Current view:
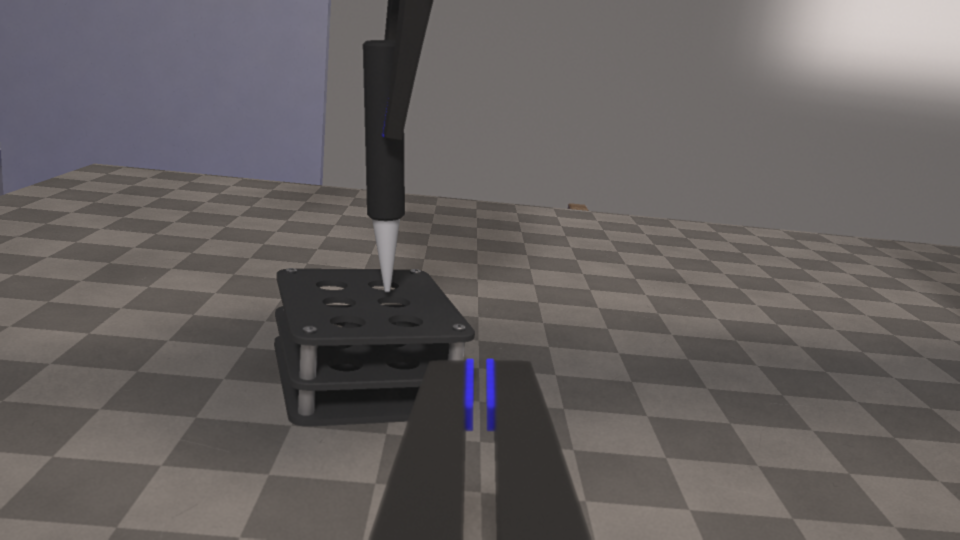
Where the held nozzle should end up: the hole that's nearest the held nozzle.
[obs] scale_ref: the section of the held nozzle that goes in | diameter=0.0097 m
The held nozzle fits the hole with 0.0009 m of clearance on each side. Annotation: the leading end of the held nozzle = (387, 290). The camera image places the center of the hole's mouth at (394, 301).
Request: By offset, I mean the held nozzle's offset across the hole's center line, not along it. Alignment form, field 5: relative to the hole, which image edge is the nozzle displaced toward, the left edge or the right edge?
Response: Left edge

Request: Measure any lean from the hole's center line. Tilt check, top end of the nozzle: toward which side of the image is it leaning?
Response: Left

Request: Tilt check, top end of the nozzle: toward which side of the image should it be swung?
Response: Right

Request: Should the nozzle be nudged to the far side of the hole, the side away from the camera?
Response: No

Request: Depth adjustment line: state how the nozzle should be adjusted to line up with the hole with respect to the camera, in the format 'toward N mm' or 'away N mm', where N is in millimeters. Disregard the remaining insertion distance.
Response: toward 2.4 mm

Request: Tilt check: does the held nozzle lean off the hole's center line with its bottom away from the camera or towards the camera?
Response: Away

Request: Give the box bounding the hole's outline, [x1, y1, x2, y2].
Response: [377, 296, 410, 307]

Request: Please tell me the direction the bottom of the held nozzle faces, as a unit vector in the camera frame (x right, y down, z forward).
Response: [-0.02, 0.94, 0.34]

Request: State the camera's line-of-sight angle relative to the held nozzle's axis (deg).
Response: 69°

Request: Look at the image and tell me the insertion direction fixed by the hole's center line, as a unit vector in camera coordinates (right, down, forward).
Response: [-0.10, 0.96, 0.27]

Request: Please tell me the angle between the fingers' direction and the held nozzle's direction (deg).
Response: 10°

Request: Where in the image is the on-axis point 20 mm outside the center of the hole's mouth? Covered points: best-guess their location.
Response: (398, 246)

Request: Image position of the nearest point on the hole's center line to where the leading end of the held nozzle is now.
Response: (394, 293)

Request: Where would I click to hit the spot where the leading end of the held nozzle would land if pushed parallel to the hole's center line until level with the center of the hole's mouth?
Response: (386, 299)

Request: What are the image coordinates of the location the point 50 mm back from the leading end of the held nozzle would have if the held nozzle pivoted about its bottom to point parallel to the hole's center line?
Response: (397, 148)
